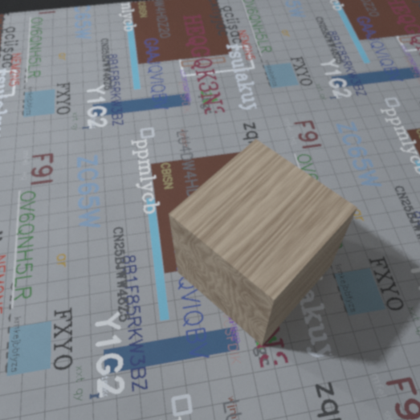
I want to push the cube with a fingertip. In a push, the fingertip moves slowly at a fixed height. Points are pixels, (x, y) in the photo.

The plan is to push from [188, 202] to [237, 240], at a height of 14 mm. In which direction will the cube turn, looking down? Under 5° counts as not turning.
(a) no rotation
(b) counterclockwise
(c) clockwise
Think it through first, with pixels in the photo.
In the photo, it goes mostly right.
The center of mass is at [258, 243]. Projected to the push's height, it's at [256, 257].
The push's line passes through the center of mass.
Pushing right, through the center of mass, slides it with almost no turn.
Answer: a
